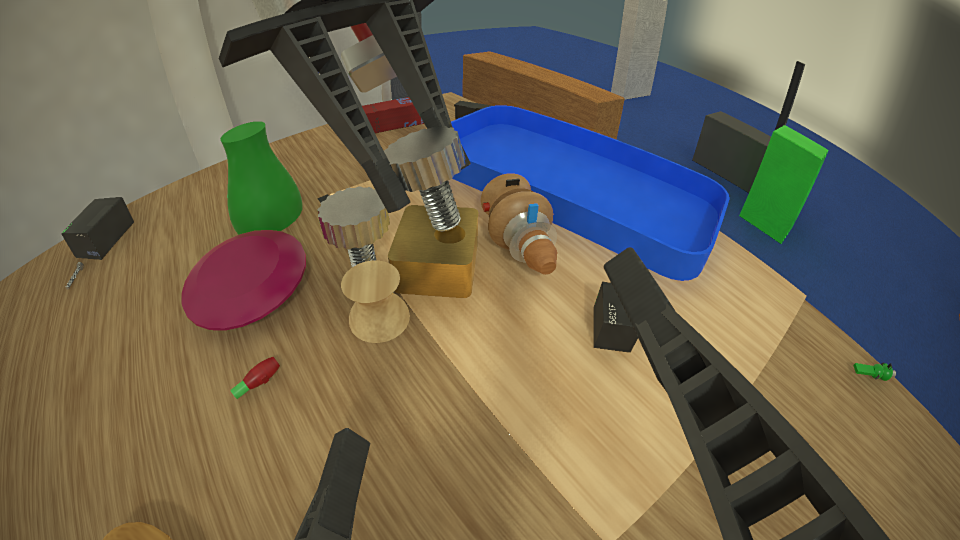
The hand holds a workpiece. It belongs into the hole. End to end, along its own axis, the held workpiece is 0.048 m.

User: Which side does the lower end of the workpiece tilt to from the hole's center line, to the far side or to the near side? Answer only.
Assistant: Near side
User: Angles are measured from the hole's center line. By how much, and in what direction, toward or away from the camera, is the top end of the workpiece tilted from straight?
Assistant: 2° away from the camera
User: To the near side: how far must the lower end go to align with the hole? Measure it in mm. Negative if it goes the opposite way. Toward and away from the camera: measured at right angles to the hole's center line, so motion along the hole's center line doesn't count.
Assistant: -5
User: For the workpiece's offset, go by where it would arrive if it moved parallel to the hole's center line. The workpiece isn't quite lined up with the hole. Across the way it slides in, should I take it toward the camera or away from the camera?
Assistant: away
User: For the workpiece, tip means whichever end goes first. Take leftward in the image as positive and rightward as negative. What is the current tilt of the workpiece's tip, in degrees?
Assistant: -15°
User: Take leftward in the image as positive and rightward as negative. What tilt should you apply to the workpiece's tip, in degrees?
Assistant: 15°
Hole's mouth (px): (449, 233)
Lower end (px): (447, 222)
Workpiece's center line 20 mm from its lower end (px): (435, 191)
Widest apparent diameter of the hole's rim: 31 px
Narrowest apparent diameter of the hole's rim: 19 px
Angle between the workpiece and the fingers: 22 degrees
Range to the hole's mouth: 22.5 cm
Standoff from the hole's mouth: 12 mm
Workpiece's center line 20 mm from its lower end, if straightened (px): (445, 191)
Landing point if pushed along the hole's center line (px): (447, 239)
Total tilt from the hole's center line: 15 degrees
